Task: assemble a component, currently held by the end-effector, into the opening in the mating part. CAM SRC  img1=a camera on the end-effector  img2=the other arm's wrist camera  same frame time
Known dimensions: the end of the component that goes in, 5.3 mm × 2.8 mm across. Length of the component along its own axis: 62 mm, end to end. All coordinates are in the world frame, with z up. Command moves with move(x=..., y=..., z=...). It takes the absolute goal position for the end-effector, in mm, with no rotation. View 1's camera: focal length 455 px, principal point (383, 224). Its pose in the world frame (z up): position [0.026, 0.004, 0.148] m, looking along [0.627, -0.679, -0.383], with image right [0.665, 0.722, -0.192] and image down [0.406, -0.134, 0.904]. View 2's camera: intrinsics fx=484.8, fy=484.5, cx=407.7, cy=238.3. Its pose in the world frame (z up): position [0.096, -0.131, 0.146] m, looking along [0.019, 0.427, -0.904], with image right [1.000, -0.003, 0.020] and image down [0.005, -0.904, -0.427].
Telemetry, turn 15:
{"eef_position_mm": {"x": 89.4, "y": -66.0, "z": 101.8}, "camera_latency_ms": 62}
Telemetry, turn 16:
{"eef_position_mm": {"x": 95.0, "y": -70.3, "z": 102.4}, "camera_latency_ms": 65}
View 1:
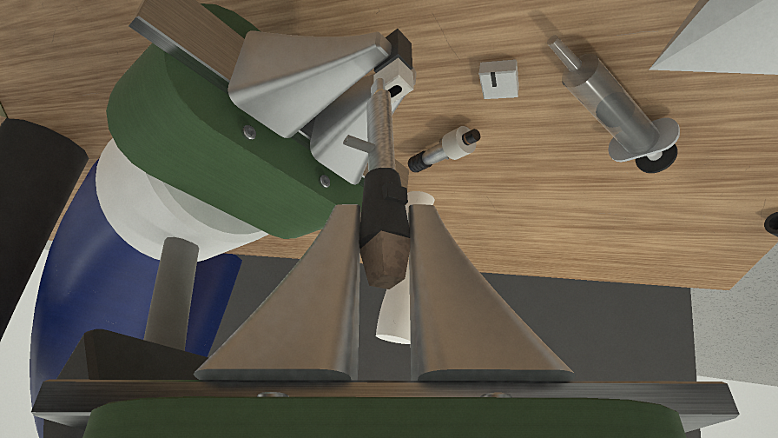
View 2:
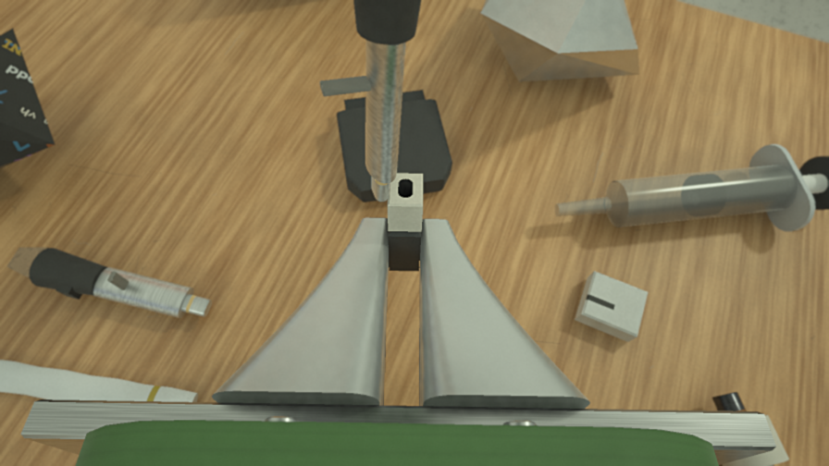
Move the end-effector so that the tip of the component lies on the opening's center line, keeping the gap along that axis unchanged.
move(x=100.2, y=-68.7, z=102.0)
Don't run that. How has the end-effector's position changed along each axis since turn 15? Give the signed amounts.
{"x": 5.6, "y": -4.3, "z": 0.6}
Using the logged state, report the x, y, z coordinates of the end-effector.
{"x": 95.0, "y": -70.3, "z": 102.4}
